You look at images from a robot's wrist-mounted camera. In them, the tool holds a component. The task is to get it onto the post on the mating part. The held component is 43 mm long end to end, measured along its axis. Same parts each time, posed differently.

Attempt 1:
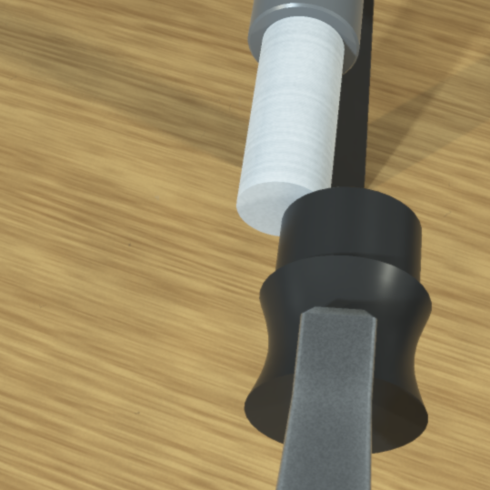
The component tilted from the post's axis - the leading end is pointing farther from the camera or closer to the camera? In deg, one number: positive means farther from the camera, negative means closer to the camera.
0

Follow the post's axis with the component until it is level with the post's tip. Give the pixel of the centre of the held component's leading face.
(352, 214)

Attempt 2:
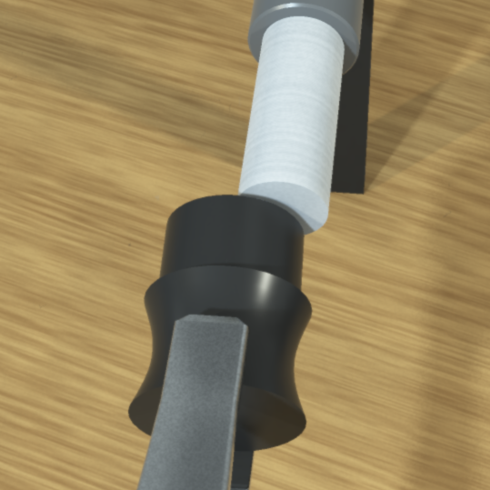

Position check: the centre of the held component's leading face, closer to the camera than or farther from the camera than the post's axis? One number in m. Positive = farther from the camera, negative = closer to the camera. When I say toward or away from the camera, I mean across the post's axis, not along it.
0.008

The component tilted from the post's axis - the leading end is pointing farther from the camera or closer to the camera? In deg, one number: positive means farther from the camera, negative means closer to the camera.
-3

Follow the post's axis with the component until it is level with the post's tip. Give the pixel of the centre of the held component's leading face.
(236, 226)

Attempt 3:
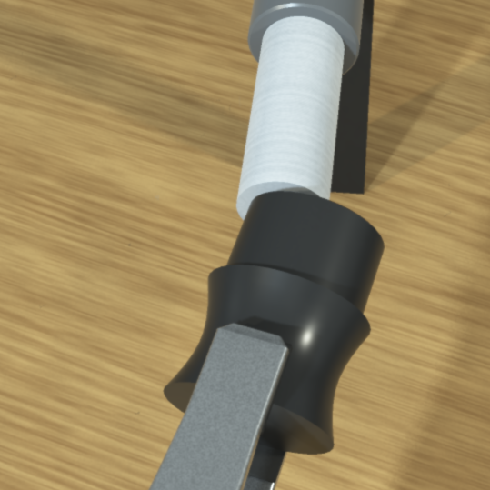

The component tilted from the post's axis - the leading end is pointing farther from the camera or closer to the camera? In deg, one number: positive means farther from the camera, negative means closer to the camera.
-11

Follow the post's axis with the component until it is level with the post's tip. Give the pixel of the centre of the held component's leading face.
(318, 211)

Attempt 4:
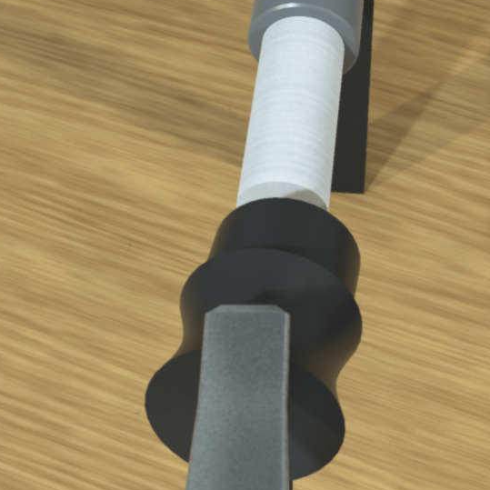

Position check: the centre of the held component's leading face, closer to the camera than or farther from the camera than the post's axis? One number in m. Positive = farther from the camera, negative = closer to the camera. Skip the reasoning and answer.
-0.006

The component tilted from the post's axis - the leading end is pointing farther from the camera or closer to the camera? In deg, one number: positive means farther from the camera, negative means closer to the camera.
14

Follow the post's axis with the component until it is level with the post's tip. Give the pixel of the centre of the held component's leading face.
(294, 195)

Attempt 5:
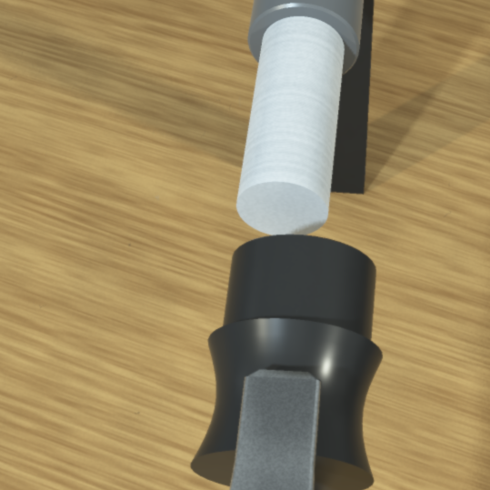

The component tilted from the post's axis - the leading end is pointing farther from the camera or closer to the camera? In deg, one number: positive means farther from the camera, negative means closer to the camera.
-10

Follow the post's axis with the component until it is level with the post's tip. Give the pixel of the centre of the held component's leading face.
(310, 211)

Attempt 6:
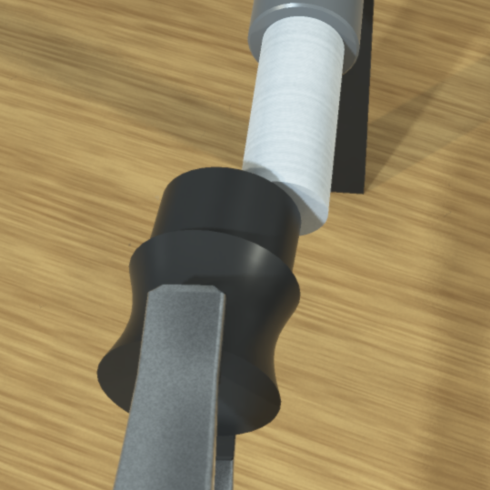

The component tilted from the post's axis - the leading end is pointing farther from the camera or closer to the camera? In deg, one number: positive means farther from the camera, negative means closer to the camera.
2

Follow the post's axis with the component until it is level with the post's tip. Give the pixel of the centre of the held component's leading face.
(233, 206)

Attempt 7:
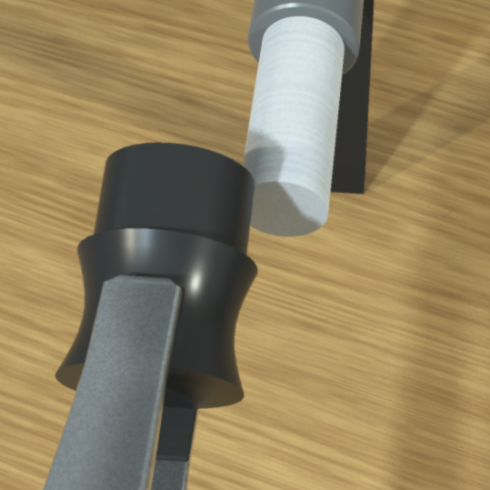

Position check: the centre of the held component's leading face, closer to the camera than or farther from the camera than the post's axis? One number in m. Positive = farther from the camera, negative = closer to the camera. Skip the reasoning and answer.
-0.011

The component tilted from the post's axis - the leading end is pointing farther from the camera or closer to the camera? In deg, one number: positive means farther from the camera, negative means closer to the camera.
-14

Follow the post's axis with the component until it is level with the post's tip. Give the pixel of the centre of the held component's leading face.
(183, 160)

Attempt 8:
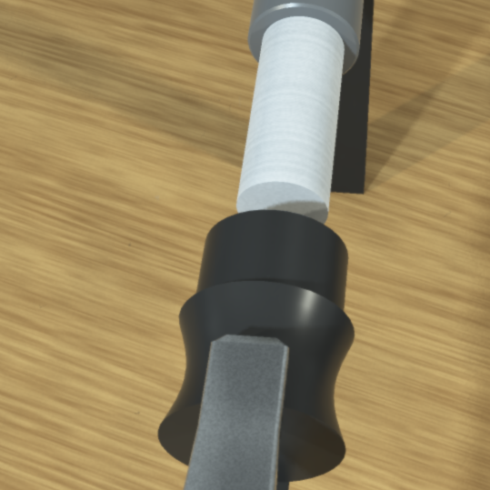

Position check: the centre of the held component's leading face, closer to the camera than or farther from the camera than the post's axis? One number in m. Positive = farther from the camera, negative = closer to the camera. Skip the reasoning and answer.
0.000

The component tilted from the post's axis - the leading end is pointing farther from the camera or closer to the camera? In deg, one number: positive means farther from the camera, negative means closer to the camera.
0

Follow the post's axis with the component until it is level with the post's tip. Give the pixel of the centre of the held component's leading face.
(282, 210)
